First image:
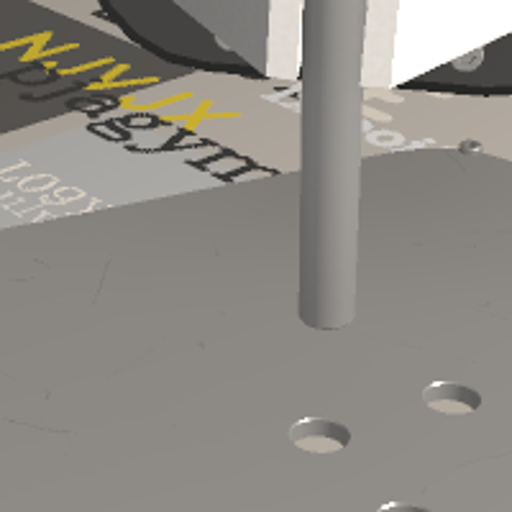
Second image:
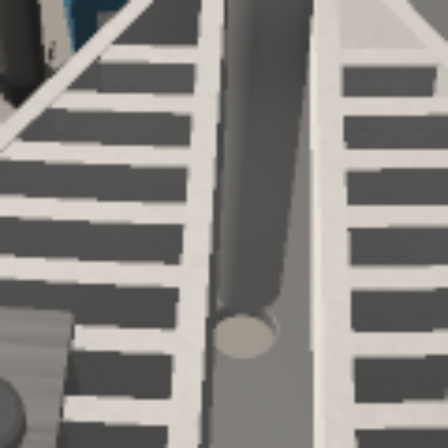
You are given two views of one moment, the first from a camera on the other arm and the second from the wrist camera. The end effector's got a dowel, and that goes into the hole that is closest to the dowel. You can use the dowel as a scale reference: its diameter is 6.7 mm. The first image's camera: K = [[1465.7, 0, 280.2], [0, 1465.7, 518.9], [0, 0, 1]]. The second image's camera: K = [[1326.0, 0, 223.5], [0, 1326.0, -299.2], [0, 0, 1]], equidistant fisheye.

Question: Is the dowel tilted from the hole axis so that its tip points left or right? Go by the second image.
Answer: left
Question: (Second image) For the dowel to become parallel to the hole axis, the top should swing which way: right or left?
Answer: left
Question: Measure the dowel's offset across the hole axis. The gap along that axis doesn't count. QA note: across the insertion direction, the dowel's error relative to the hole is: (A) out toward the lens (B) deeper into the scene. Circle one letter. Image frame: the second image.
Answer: A
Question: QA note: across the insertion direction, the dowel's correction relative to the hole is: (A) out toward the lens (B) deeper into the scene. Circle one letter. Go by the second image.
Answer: B
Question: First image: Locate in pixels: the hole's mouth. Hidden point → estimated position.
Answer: (319, 434)
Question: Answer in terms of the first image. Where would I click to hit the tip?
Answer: (326, 317)
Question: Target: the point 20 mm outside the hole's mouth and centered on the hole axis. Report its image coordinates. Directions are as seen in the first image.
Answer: (328, 291)
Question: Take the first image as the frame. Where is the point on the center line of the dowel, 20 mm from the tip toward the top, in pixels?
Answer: (330, 161)
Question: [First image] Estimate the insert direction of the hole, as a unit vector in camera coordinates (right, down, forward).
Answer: [-0.04, 0.79, 0.61]
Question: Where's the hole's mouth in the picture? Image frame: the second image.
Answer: (242, 329)
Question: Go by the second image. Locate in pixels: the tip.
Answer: (246, 286)
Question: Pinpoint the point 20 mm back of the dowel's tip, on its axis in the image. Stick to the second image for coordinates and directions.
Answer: (258, 154)
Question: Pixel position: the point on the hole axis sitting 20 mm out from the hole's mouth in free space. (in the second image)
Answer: (245, 218)
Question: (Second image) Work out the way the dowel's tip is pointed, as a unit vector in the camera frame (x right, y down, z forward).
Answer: [-0.04, 0.87, 0.49]
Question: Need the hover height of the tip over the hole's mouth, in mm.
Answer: 14.3 mm
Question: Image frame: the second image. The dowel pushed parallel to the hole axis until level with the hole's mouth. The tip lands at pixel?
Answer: (243, 361)
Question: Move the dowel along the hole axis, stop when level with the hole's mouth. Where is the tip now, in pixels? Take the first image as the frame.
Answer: (319, 416)
